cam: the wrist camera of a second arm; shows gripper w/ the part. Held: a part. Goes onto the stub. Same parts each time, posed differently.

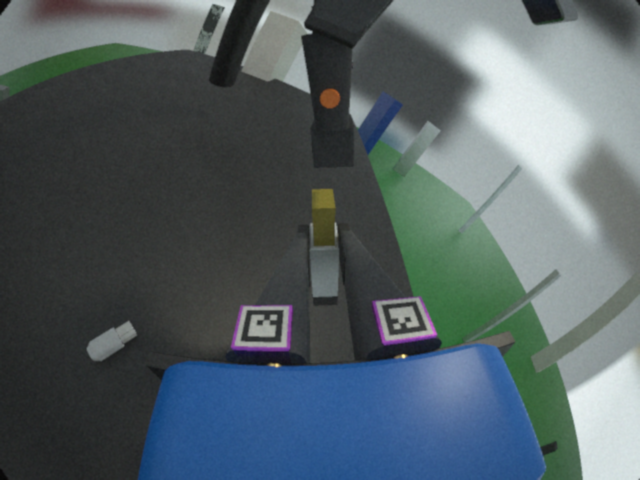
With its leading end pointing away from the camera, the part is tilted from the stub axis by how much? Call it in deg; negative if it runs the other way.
+2
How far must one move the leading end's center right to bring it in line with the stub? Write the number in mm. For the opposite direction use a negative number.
-5.9
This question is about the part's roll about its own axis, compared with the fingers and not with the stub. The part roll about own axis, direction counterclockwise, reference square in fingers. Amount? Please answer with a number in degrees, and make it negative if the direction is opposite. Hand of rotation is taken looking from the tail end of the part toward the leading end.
-5
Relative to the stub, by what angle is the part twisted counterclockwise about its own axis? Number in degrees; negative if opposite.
-5
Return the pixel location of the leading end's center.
(334, 156)
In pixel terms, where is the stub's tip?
(322, 197)
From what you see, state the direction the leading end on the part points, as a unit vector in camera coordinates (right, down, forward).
[0.06, 0.76, 0.65]

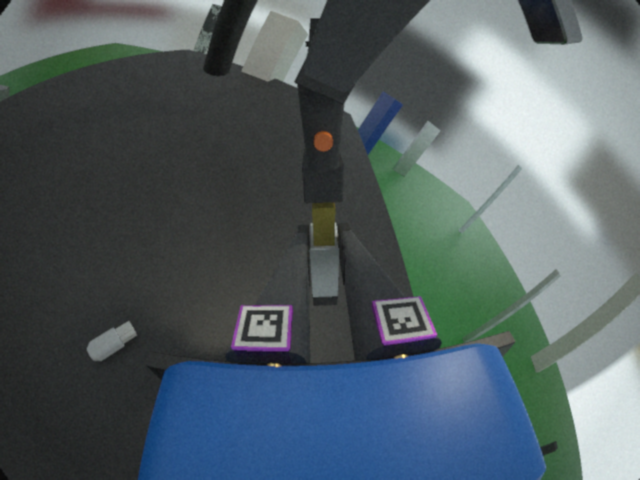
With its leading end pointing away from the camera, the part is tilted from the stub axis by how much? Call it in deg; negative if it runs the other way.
0
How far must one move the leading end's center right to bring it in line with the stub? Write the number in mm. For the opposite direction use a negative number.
0.0
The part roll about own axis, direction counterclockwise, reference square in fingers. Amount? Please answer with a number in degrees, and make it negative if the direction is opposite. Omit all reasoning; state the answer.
0
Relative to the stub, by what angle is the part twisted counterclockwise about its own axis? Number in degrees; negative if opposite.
0
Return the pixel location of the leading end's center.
(322, 189)
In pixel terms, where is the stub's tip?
(322, 197)
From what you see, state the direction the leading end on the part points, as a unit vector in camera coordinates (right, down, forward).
[0.02, 0.78, 0.62]

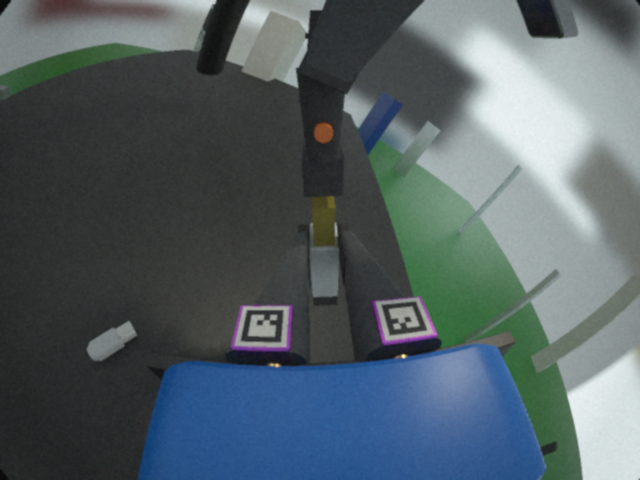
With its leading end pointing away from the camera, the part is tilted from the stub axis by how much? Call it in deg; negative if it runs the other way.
0
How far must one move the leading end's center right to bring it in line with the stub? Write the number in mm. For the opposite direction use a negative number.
-0.2
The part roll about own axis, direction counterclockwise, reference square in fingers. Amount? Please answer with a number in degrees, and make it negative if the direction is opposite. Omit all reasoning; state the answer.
-2
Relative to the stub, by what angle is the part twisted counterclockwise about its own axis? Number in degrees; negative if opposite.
0
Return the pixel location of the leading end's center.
(322, 184)
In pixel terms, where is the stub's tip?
(322, 197)
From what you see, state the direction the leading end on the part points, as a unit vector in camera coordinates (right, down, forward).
[0.02, 0.78, 0.63]

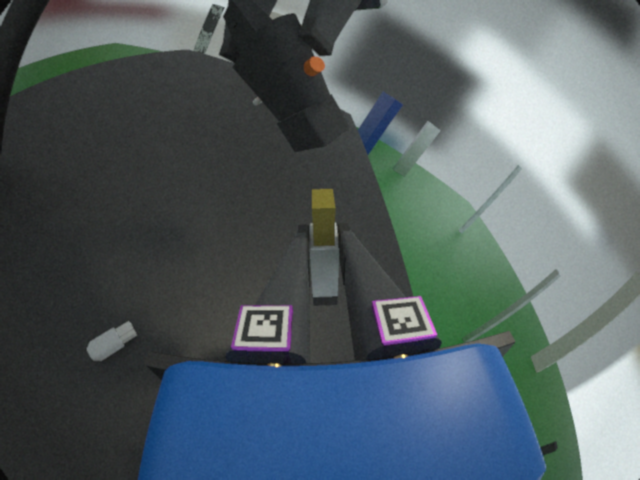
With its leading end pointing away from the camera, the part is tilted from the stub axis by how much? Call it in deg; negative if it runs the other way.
-2
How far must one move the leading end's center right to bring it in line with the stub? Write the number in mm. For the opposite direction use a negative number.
+0.3
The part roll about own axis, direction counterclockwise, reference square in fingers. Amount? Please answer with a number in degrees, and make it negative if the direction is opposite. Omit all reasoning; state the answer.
-18
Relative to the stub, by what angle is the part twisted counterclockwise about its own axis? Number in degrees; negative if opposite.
+39
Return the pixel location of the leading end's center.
(321, 140)
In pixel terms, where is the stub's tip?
(322, 197)
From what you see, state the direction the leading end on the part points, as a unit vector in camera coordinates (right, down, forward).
[0.48, 0.70, 0.53]

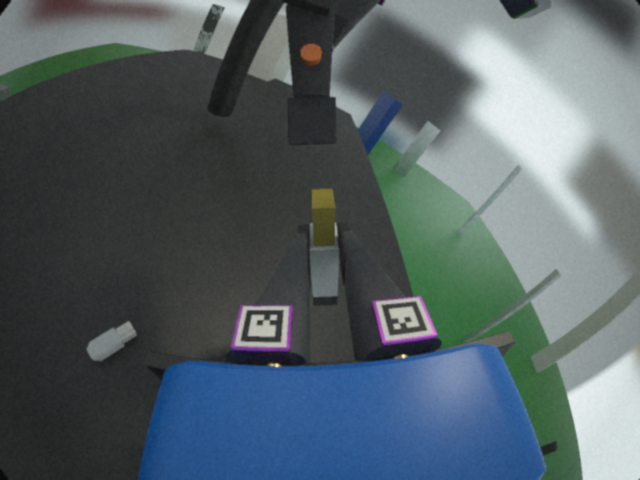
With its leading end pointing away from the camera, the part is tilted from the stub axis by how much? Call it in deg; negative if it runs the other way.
-17
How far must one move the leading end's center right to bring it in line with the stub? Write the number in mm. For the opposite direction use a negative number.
+4.2
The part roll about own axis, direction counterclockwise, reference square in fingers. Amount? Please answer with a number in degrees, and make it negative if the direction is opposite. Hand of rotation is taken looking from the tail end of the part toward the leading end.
+1
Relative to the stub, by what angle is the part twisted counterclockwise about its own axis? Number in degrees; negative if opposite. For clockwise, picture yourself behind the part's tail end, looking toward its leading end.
+1
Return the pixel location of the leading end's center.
(312, 144)
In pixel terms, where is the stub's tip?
(322, 197)
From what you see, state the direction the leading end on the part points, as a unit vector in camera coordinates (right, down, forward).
[0.02, 0.93, 0.37]

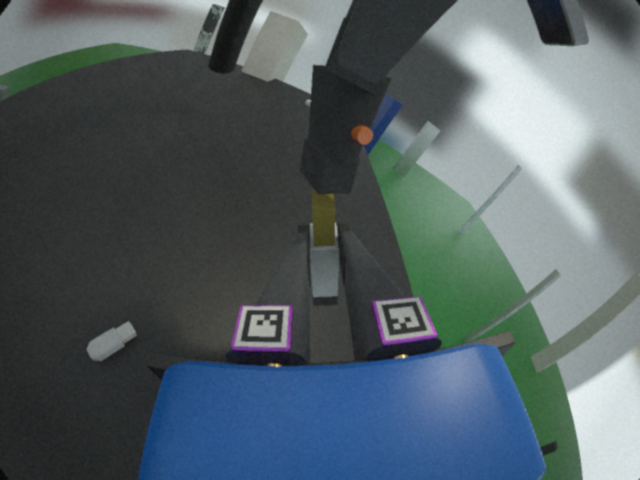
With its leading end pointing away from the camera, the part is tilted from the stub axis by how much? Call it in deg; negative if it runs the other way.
0
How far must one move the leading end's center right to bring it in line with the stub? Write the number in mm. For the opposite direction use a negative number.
-0.7
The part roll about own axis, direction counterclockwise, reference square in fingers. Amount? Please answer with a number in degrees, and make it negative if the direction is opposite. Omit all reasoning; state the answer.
+21
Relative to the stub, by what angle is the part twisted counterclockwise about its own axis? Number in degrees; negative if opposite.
+21
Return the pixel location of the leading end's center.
(324, 181)
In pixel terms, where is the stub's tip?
(322, 197)
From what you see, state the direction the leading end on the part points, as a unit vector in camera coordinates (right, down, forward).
[-0.18, 0.77, 0.61]

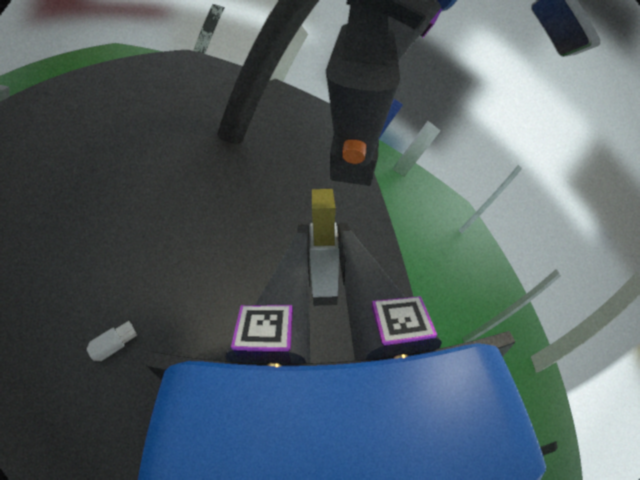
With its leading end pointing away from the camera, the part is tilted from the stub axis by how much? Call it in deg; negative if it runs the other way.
+31
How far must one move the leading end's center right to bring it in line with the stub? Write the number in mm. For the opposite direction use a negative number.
-15.1
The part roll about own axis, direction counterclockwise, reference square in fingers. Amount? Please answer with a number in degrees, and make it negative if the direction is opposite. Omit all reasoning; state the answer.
-12
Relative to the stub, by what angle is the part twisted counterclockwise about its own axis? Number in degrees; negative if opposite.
-12
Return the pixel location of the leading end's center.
(353, 159)
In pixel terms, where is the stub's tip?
(322, 197)
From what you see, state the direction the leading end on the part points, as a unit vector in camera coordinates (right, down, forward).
[0.02, 0.34, 0.94]

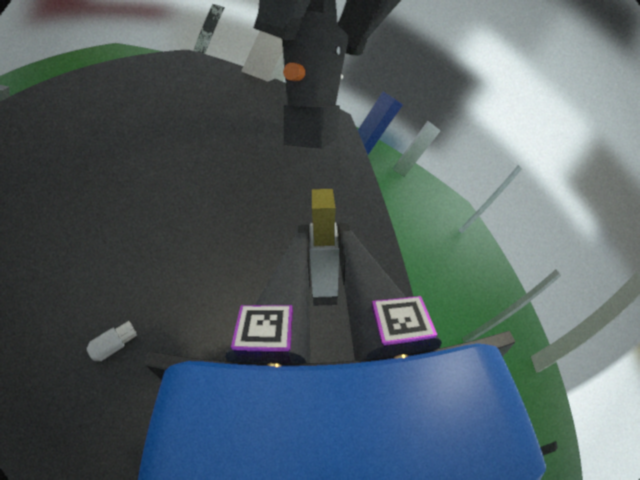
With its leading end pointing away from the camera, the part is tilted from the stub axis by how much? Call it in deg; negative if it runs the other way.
-4
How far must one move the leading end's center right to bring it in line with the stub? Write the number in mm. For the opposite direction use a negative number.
+4.5
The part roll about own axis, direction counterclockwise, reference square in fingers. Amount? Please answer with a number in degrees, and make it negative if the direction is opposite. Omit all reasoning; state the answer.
+15
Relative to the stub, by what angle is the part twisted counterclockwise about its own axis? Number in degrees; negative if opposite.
-21
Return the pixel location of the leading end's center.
(312, 141)
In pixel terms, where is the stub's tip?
(322, 197)
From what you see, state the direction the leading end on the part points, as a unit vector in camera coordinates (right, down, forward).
[-0.06, 0.82, 0.57]
